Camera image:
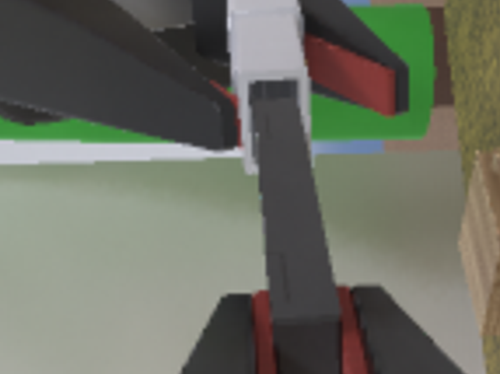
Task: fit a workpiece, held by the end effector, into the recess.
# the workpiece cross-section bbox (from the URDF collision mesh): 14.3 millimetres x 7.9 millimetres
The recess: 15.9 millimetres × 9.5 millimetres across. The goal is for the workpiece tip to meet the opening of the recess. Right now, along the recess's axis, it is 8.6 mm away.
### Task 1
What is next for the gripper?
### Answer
It's lined up and straight, so slide it straight in.

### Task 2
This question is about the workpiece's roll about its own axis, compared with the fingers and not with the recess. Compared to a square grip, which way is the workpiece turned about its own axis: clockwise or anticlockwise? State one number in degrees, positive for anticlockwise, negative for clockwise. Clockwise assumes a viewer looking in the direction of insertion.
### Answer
0

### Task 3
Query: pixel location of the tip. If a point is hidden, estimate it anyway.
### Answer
(277, 137)

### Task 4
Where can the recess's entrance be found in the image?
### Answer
(275, 122)

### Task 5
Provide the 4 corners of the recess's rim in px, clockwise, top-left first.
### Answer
(247, 81), (298, 78), (303, 161), (253, 164)

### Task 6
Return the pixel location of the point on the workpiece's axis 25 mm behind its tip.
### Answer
(284, 186)

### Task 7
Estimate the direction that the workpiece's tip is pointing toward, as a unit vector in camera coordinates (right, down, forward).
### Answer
[-0.06, -0.50, 0.87]

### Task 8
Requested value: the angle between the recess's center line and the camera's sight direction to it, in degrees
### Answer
18 deg

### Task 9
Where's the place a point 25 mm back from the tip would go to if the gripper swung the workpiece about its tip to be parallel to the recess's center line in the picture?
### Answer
(284, 186)

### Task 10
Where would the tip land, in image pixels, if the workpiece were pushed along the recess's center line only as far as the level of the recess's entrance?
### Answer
(275, 122)

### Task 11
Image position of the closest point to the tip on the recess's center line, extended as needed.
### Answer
(277, 137)
